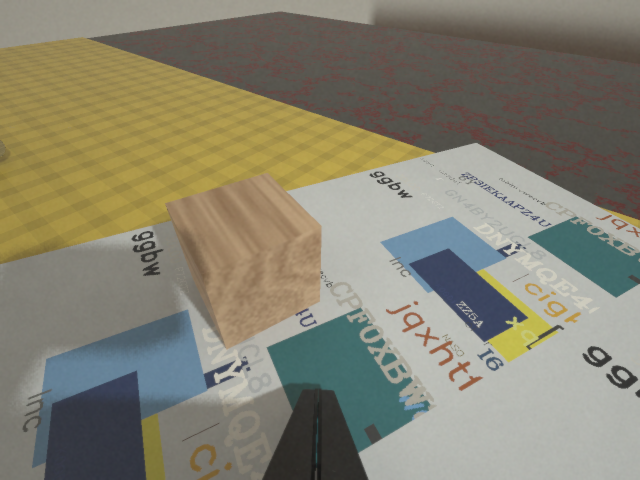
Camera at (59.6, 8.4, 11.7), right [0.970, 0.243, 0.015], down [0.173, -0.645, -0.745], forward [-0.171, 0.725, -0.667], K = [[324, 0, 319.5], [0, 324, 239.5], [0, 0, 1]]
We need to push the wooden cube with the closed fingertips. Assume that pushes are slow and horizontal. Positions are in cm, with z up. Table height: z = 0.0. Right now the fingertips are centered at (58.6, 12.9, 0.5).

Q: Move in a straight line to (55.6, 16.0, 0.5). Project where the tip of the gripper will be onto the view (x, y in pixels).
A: (268, 305)

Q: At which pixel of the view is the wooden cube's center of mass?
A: (248, 256)

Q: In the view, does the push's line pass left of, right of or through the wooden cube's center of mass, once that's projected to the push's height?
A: Through it

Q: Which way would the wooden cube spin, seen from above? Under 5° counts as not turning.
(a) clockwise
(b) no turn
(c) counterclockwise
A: b

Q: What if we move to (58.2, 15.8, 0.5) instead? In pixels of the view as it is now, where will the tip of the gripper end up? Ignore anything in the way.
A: (327, 322)

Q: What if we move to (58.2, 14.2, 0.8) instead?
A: (317, 354)

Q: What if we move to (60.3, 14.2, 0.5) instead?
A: (373, 372)
